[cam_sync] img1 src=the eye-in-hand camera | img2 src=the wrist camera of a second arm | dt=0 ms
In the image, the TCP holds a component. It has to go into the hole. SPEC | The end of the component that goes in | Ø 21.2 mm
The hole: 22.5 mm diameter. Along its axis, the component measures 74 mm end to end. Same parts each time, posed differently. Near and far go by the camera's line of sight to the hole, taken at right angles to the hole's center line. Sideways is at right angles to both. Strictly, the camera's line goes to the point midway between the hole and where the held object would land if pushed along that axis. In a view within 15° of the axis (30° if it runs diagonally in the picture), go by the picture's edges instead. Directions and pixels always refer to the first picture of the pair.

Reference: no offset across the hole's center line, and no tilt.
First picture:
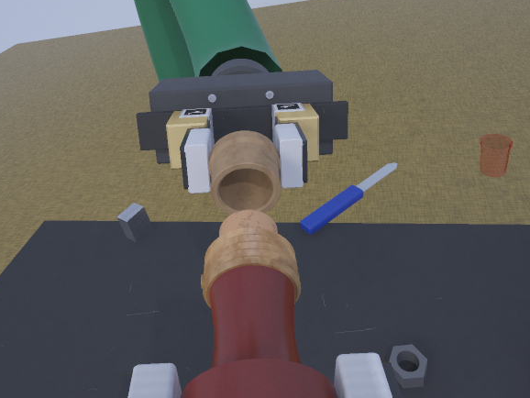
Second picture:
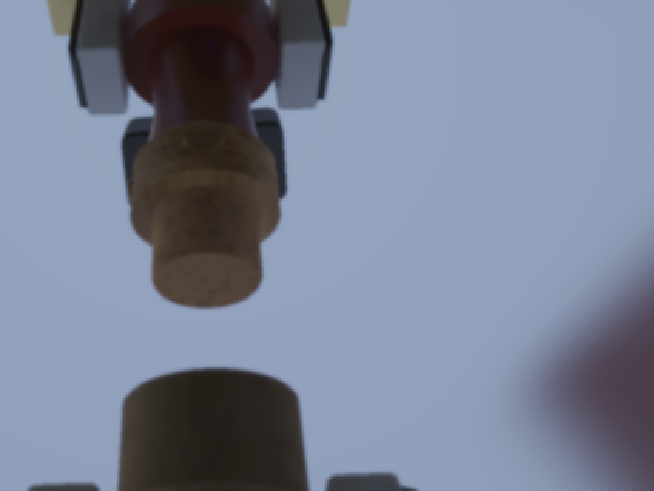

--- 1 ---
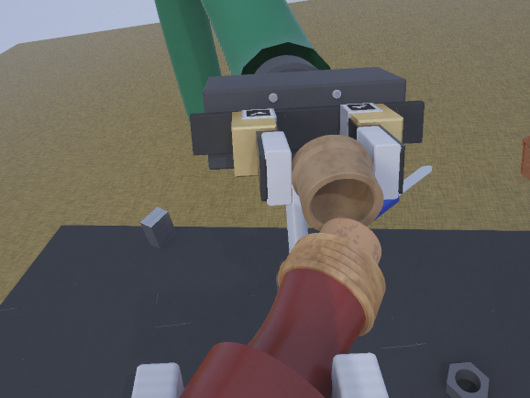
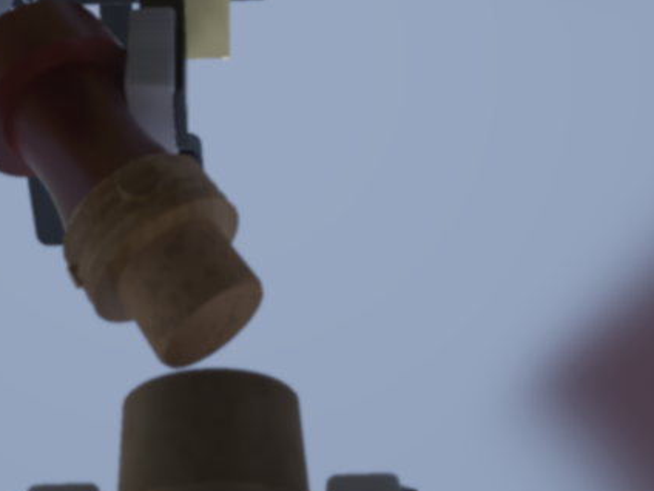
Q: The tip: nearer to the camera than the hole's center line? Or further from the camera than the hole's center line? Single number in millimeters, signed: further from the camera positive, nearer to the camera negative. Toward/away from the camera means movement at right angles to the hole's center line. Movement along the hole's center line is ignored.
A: 7.9
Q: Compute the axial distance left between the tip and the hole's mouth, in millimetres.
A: 9.5 mm

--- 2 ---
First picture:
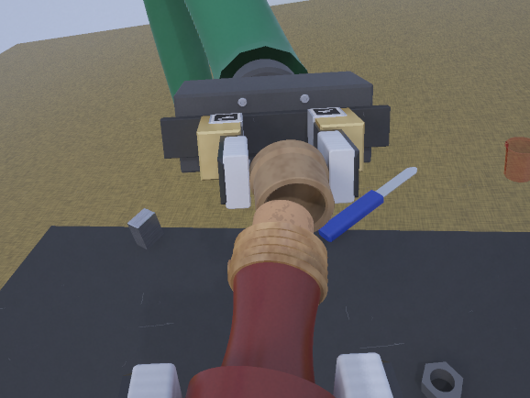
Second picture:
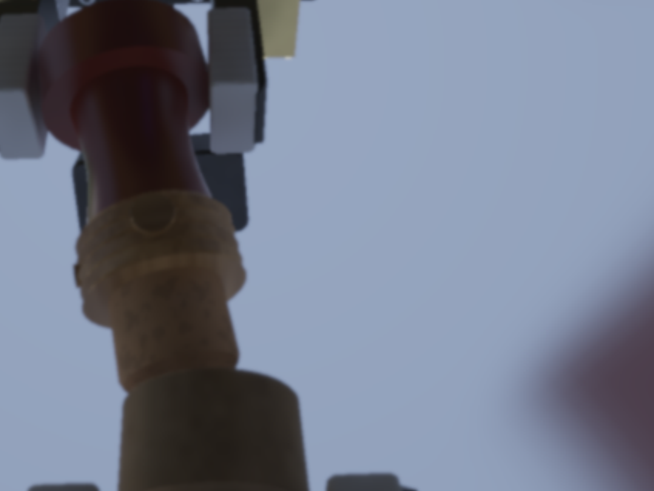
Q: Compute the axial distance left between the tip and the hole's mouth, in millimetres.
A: 4.9 mm

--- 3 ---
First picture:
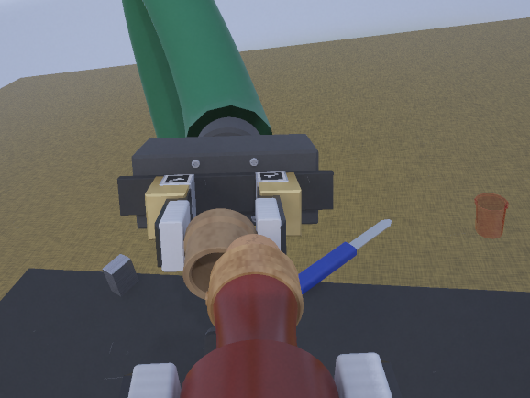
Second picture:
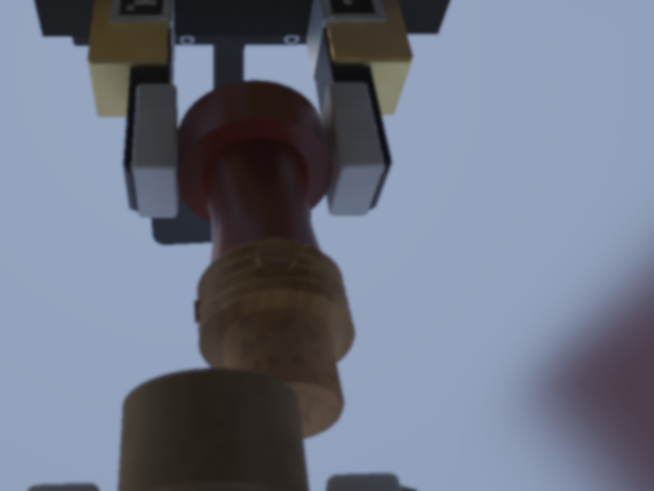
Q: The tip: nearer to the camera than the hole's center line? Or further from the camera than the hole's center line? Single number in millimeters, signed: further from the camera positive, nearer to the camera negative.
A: -11.7
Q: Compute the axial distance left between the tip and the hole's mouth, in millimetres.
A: 2.3 mm

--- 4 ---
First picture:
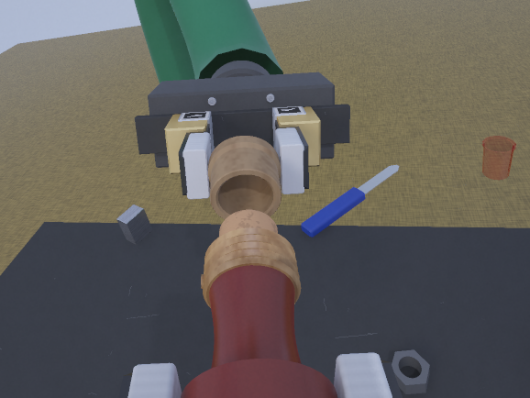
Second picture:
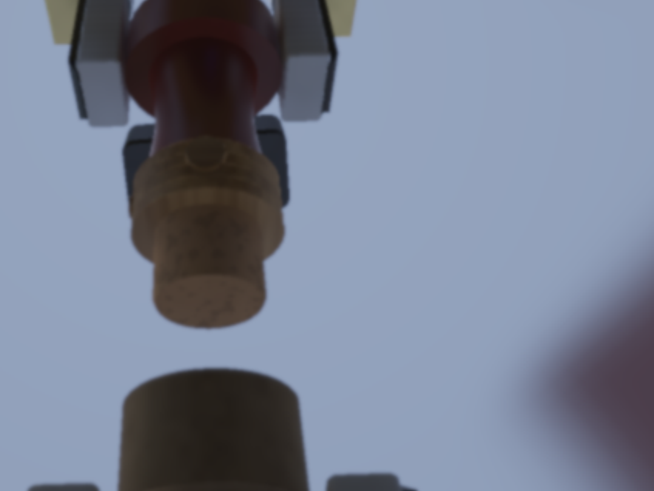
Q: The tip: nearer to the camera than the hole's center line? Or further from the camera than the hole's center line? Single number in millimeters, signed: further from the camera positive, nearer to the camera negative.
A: 0.1
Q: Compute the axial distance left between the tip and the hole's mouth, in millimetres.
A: 17.8 mm
